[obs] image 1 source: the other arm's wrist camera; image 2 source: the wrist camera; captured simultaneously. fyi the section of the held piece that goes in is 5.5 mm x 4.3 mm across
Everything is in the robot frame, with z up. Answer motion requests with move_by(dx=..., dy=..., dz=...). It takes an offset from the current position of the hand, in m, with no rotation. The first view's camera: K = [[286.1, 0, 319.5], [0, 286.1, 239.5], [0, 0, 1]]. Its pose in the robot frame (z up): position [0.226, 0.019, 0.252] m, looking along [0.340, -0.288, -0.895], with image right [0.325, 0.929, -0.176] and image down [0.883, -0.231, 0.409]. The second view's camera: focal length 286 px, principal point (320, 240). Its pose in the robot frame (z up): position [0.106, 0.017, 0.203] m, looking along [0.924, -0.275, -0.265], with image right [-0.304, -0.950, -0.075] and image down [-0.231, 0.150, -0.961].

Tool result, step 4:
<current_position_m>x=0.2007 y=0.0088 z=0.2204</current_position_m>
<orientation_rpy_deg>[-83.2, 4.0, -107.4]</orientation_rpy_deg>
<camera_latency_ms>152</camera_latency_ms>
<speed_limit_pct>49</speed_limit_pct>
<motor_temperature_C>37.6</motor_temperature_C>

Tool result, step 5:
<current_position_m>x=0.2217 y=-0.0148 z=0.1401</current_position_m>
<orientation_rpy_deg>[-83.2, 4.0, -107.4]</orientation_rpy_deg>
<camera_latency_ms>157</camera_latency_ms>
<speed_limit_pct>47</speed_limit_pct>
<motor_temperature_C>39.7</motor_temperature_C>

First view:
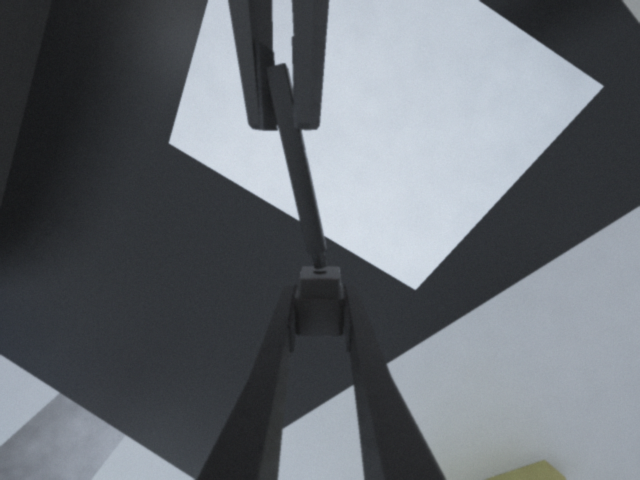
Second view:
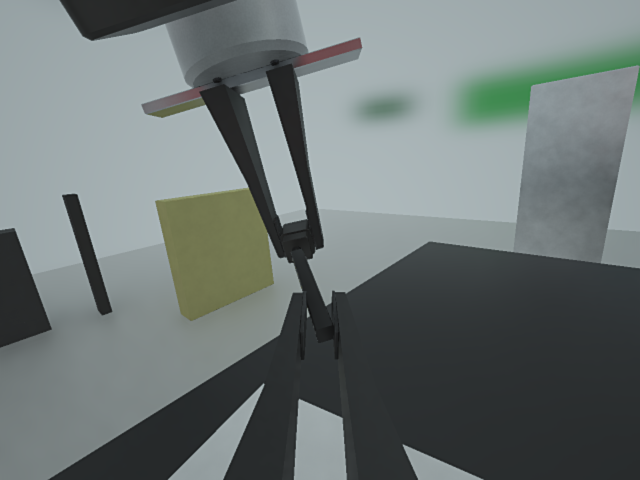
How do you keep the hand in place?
move_by(dx=0.0000, dy=0.0000, dz=0.0000)
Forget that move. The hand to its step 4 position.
move_by(dx=-0.0210, dy=0.0236, dz=0.0803)
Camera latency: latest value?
157 ms
